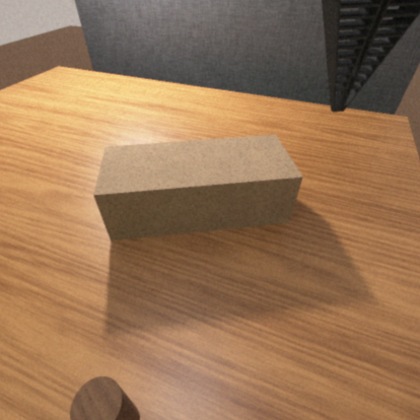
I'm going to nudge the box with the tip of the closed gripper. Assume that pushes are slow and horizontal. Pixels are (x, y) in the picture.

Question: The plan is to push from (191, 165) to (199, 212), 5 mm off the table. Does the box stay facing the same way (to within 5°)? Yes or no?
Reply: Yes
